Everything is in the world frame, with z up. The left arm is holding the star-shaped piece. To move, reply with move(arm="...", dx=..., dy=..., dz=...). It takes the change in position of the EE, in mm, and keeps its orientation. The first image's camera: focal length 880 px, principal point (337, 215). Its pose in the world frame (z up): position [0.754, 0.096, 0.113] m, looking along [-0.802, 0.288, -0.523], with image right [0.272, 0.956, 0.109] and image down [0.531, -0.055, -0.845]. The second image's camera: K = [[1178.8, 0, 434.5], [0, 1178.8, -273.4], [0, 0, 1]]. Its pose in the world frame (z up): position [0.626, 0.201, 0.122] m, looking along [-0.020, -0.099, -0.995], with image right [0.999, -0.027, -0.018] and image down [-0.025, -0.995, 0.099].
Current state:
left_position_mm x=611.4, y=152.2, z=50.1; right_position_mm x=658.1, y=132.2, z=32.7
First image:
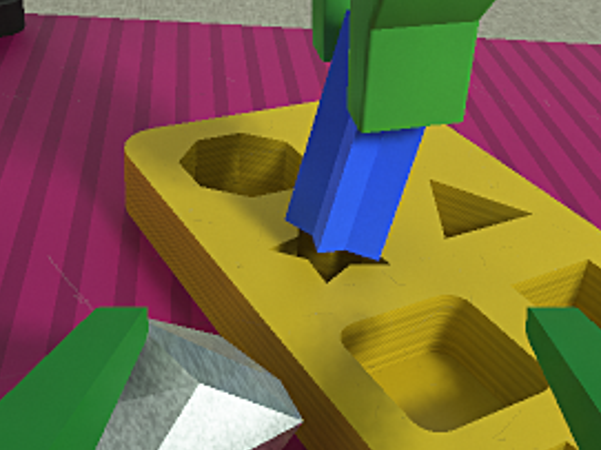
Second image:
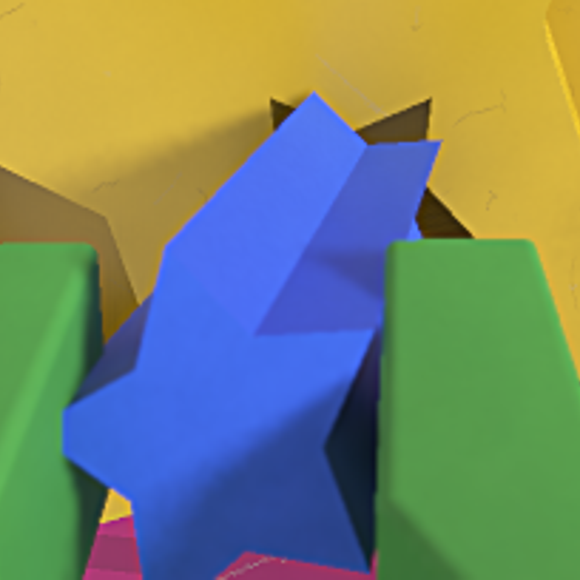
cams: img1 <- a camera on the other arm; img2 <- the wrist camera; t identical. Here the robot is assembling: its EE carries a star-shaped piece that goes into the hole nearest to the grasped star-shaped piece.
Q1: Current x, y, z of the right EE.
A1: x=658.1, y=132.2, z=32.7
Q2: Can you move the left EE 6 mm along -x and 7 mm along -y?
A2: move(arm="left", dx=-6.0, dy=-7.0, dz=0.0)
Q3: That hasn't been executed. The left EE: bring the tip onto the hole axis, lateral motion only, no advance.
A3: move(arm="left", dx=0.2, dy=-1.0, dz=0.0)
